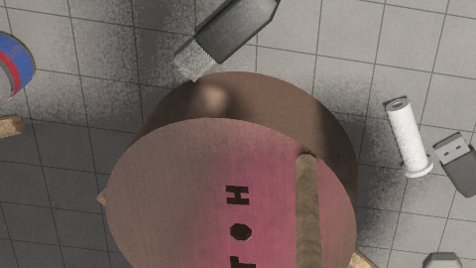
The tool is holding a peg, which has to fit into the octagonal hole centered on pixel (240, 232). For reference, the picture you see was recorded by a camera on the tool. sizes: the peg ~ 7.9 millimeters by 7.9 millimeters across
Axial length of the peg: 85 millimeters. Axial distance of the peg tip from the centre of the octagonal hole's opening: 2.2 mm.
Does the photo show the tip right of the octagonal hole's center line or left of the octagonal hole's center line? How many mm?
right, 18.7 mm

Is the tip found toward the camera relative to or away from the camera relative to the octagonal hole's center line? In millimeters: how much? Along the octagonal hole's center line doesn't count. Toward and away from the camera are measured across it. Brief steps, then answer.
Tip at (305, 162), octagonal hole at (240, 232)
Gap along the axis ≈ 2.2 mm
Pushed straight in, it lands at (306, 159)
Its miss has a component of 86.4 px toward the camera
Scale that way ≈ 1.99 px/mm
Offset = 86.4 / 1.99 = 43.4 mm
Final answer: toward, 43.4 mm

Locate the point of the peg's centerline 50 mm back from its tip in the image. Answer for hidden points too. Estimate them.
(308, 245)

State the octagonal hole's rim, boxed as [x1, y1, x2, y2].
[229, 223, 251, 240]

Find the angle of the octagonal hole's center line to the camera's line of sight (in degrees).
40°

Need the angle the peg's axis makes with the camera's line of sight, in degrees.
32°
